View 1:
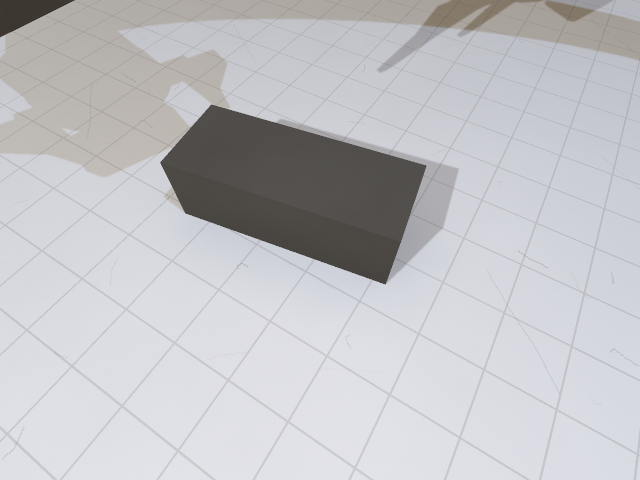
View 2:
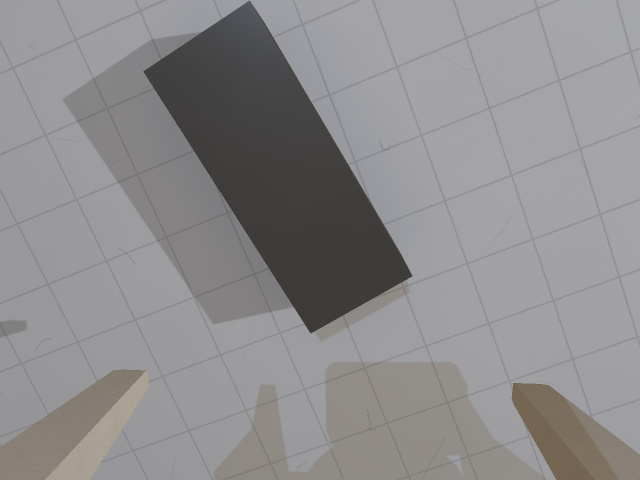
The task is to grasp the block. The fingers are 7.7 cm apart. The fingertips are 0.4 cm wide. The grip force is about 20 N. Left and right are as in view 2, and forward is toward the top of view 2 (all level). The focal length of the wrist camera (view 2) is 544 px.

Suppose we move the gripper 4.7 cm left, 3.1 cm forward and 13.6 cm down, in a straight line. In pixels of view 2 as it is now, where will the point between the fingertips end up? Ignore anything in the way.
(228, 179)

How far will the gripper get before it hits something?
About 12.4 cm
